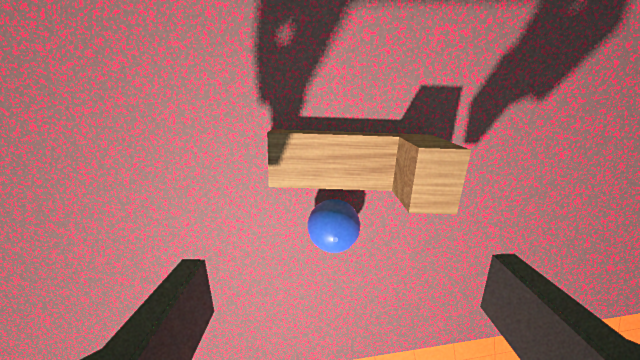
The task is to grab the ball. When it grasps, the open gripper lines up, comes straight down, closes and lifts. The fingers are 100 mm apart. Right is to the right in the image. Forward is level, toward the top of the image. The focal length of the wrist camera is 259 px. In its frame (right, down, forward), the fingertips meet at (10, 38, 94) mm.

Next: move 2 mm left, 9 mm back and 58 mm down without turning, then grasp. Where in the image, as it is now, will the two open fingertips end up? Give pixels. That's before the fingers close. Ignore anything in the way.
(247, 228) and (418, 225)

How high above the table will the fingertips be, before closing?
18 mm

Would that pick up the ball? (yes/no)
yes

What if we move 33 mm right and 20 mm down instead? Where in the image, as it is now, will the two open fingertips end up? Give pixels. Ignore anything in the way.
(304, 253) and (533, 249)

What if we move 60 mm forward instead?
(182, 117) and (527, 112)
